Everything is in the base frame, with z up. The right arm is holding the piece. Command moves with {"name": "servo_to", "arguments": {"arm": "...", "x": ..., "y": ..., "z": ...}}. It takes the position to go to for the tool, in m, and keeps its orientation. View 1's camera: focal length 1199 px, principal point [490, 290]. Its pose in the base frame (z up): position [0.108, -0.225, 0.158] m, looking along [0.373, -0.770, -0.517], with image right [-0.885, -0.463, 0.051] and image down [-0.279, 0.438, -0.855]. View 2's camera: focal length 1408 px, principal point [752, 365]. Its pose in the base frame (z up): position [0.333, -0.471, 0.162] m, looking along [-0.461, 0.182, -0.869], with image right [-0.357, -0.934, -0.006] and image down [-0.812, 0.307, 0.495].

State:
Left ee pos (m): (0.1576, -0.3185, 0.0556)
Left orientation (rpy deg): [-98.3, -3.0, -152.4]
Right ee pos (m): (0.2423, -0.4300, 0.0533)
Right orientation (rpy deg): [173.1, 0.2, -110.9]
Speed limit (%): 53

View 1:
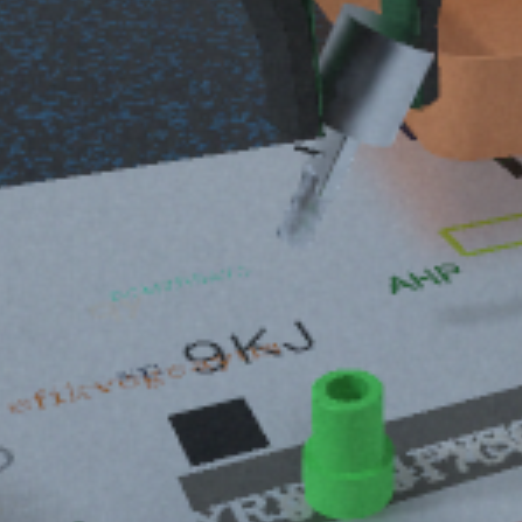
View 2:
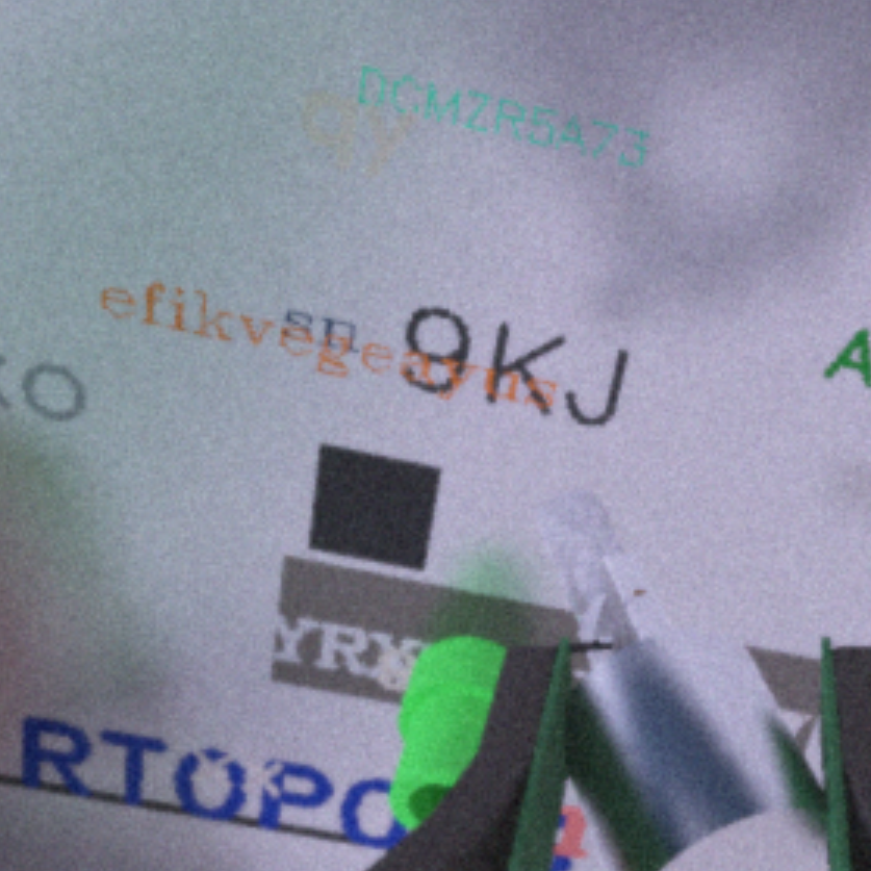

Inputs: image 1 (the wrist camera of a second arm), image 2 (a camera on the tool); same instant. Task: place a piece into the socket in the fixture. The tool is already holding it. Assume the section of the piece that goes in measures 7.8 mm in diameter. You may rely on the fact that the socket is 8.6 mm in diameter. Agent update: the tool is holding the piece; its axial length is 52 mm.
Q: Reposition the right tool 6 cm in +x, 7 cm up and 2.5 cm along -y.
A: {"name": "servo_to", "arguments": {"arm": "right", "x": 0.3023, "y": -0.4550, "z": 0.1233}}

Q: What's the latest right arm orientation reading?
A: [173.1, 0.2, -110.9]
